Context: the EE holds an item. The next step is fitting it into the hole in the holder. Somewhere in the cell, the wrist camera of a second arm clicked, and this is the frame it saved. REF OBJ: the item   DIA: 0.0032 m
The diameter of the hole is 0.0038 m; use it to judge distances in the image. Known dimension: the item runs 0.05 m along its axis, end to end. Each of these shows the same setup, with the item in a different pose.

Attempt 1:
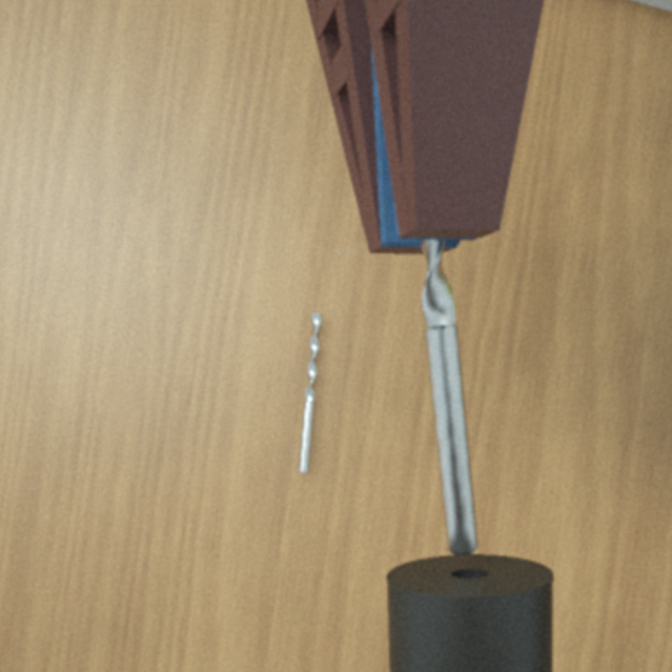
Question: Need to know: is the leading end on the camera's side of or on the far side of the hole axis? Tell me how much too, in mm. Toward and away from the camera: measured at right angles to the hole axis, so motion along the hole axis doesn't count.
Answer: Far side, 2.3 mm
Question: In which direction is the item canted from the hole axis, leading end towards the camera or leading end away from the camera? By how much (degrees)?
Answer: Away, 8°
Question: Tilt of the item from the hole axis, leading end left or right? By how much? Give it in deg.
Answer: Right, 5°
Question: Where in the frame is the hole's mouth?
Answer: (470, 573)
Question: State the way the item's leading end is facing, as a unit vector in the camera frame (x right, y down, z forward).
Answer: [0.09, 0.94, 0.32]
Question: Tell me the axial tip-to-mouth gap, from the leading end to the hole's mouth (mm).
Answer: 1.8 mm

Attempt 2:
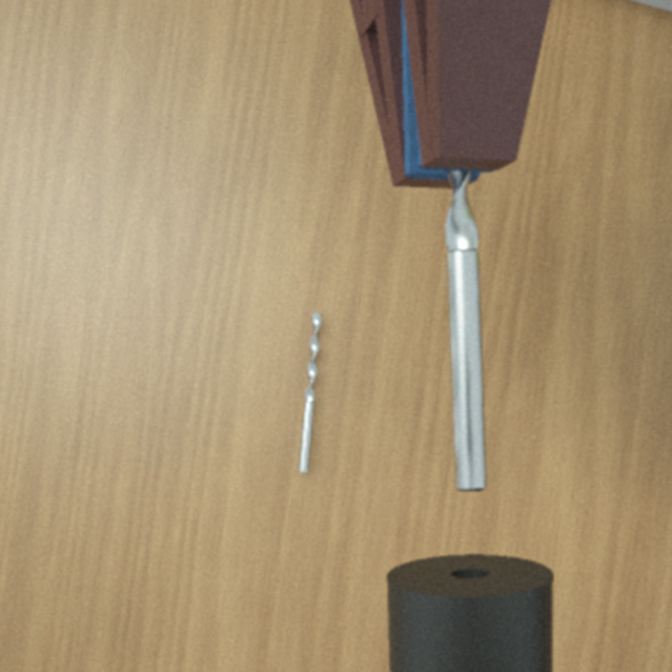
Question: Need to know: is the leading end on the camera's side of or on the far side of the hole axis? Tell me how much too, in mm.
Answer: 0.0 mm
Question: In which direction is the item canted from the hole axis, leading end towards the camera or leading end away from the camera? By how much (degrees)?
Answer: Towards, 5°
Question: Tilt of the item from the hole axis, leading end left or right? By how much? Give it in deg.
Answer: Right, 1°
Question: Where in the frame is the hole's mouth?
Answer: (470, 573)
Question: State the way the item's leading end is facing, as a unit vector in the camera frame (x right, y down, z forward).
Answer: [0.04, 0.99, 0.10]
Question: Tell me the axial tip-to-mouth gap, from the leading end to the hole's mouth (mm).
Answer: 8.3 mm

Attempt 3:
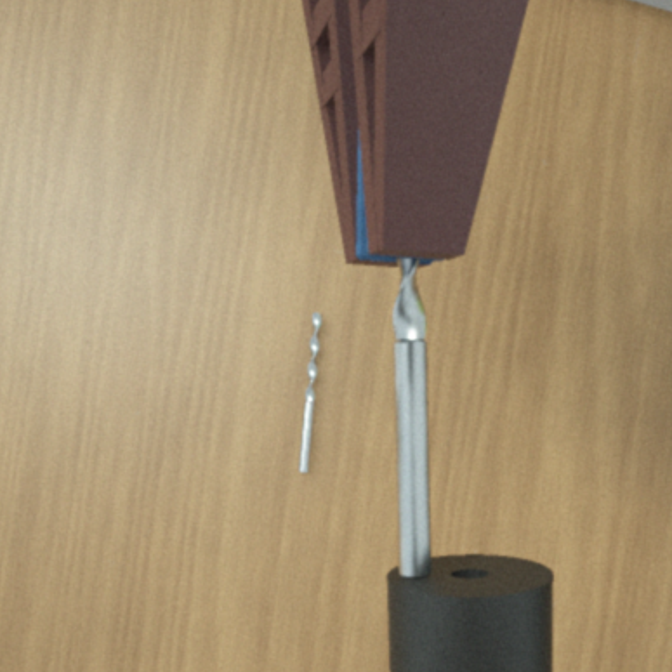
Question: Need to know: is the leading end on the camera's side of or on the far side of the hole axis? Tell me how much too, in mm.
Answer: Camera's side, 0.8 mm
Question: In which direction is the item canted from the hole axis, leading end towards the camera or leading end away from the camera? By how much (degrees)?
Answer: 0°
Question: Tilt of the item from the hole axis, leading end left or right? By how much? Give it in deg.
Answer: 0°
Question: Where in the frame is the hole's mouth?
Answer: (470, 573)
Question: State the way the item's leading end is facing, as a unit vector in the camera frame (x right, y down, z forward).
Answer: [0.01, 0.98, 0.19]
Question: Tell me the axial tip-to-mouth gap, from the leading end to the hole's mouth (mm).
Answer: 0.1 mm

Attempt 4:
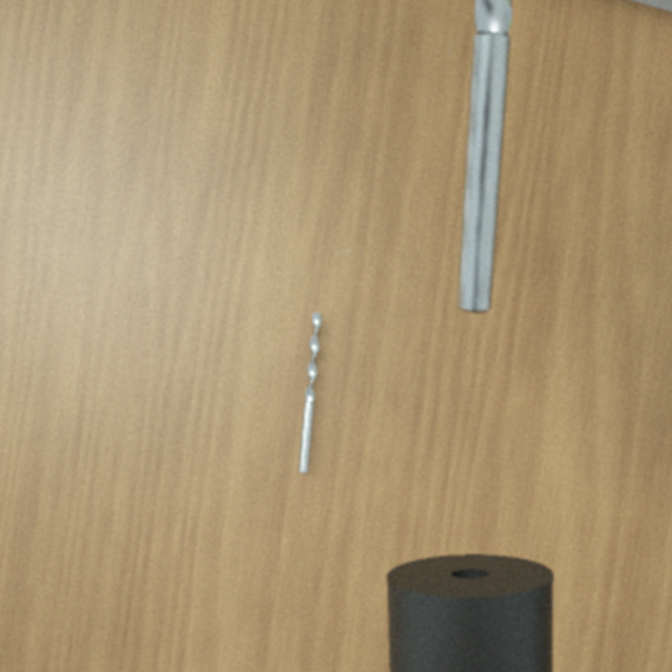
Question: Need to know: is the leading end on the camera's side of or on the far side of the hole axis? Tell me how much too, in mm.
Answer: Camera's side, 1.4 mm
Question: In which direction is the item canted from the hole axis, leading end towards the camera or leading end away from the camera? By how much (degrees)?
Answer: Away, 11°
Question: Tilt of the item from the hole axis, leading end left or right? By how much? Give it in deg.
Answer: Left, 4°
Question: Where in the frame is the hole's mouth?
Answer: (470, 573)
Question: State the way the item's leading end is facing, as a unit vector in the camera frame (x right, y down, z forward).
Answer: [-0.06, 0.93, 0.37]
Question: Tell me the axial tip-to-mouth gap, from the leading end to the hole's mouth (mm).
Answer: 25.2 mm

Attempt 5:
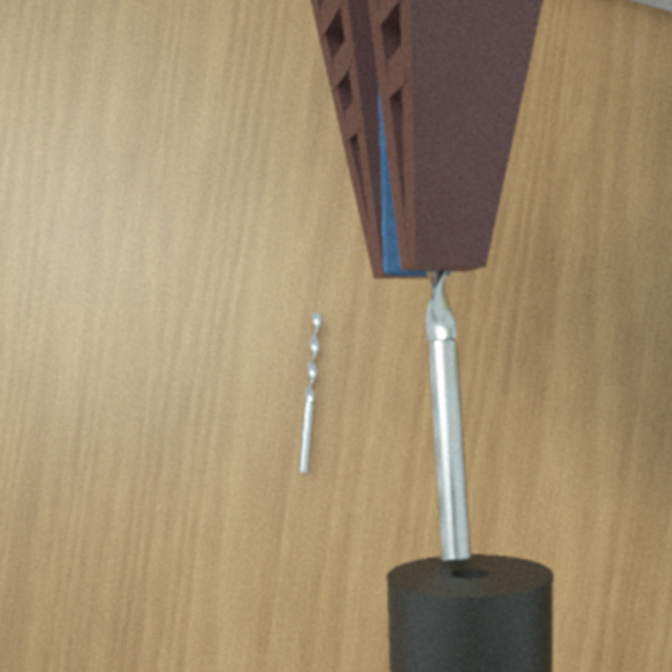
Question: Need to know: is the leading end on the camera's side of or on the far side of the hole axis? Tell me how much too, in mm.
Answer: Far side, 3.4 mm
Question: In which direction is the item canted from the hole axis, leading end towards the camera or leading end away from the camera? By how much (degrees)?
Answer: Towards, 11°
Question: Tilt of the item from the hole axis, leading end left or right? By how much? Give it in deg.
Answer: Right, 3°
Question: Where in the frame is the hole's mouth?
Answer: (470, 573)
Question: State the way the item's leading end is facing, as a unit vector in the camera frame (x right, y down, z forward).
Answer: [0.06, 1.00, 0.00]
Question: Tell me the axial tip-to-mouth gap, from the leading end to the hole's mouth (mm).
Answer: 0.4 mm

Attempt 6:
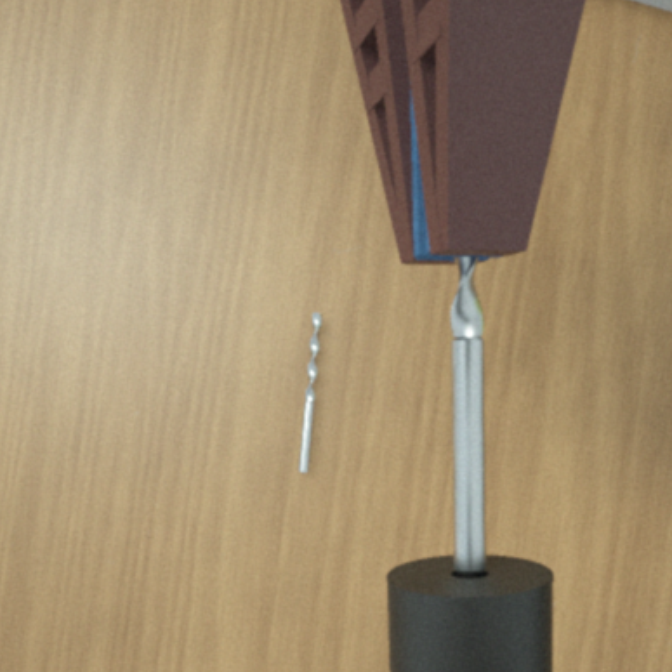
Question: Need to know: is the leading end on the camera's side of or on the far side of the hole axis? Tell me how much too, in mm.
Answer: 0.0 mm
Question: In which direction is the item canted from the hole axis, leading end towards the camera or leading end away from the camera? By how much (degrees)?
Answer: 0°
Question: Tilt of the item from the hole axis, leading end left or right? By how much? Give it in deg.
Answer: 0°
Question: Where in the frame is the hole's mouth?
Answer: (470, 573)
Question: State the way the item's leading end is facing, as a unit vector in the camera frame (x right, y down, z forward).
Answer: [0.01, 0.98, 0.19]
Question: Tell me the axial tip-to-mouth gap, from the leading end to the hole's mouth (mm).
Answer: 0.3 mm

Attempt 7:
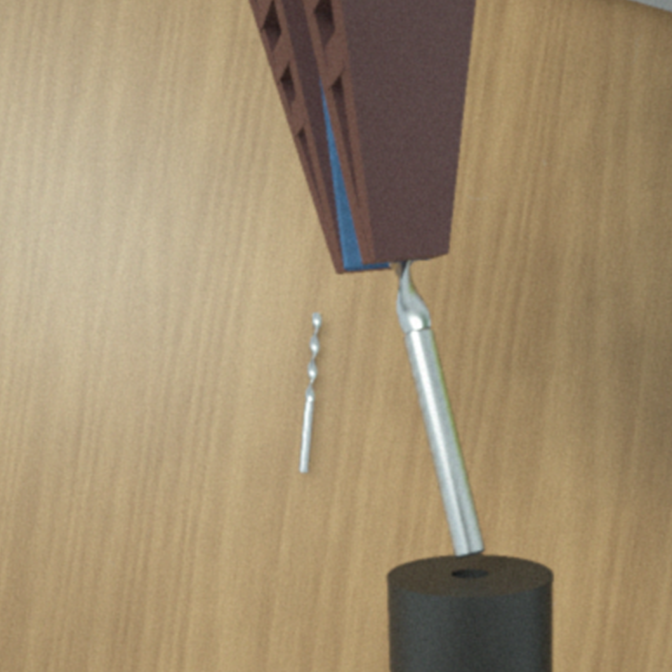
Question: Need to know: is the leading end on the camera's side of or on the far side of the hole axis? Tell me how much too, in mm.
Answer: Camera's side, 0.2 mm
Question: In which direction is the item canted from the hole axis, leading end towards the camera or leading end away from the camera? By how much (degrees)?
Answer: Towards, 12°
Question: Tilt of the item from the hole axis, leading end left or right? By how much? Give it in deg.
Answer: Right, 13°
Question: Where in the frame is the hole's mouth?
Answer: (470, 573)
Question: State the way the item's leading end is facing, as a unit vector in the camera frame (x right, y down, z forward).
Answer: [0.23, 0.97, -0.02]
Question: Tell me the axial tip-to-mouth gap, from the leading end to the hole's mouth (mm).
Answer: 1.9 mm

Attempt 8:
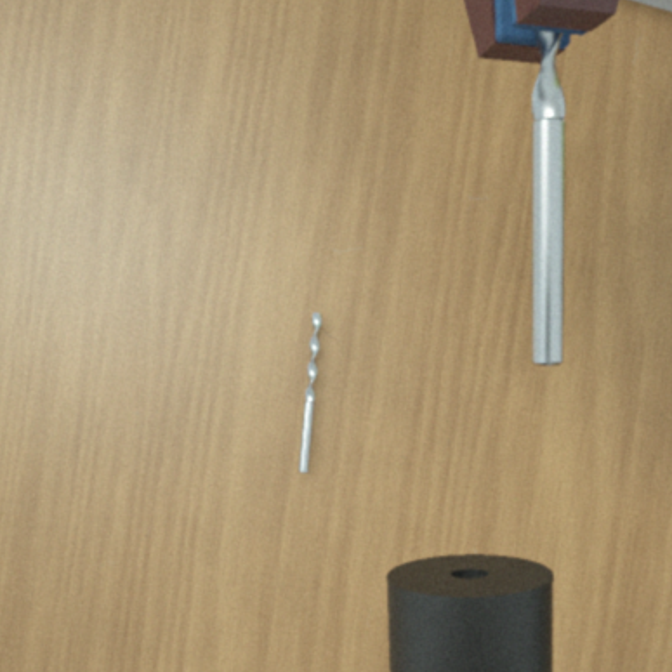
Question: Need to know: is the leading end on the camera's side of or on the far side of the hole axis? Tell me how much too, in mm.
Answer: Far side, 4.0 mm
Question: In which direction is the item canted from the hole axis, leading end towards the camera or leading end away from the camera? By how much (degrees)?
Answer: 0°
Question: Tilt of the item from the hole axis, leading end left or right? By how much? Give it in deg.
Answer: 0°
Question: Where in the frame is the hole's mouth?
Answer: (470, 573)
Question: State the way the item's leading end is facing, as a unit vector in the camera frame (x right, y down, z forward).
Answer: [0.01, 0.98, 0.19]
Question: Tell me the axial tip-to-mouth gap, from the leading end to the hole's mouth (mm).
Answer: 20.1 mm
